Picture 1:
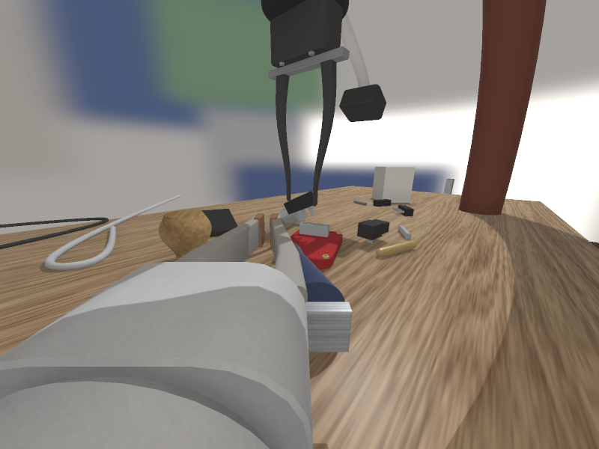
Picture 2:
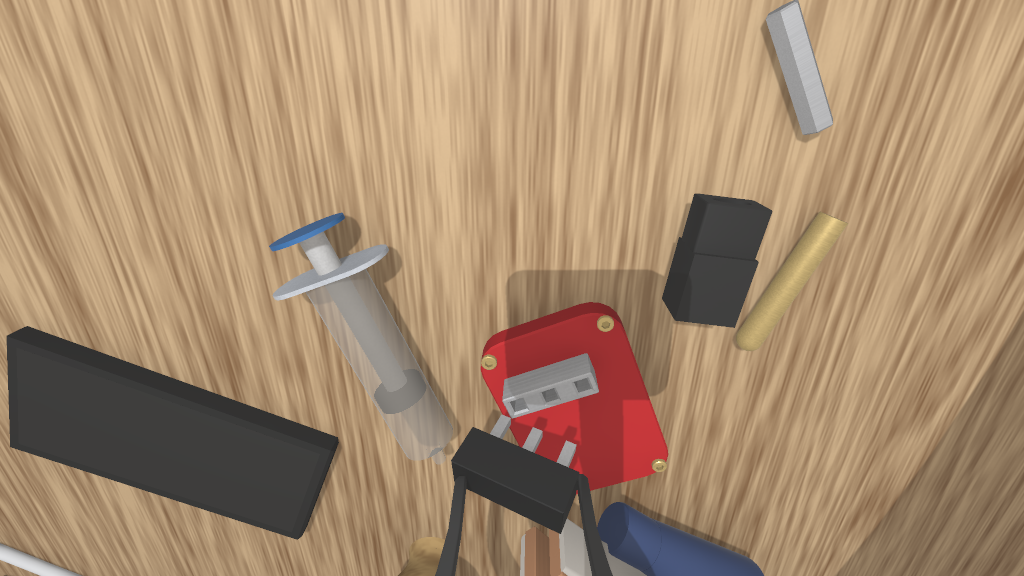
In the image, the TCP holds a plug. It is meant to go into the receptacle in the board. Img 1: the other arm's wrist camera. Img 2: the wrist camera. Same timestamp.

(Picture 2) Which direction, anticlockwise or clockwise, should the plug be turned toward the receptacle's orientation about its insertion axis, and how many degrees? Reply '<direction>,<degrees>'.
anticlockwise,26
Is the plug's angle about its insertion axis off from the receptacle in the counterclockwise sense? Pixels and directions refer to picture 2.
No.
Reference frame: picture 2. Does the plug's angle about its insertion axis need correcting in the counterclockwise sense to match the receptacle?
Yes.
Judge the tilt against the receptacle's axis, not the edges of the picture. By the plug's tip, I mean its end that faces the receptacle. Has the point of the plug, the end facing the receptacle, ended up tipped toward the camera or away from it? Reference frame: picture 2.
Toward the camera
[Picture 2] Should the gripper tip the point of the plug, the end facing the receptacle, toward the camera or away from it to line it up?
Away from it
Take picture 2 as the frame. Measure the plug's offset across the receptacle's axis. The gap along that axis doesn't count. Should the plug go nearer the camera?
Yes
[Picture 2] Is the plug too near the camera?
No
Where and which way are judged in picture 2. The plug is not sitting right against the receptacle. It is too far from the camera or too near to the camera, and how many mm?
Too far from the camera, by 8.6 mm.
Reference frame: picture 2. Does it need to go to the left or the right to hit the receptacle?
right
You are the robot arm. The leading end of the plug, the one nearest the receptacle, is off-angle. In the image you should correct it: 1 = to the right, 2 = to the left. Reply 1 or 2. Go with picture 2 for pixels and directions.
2
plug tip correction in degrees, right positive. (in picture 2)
-24
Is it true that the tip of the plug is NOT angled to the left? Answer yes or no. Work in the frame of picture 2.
yes
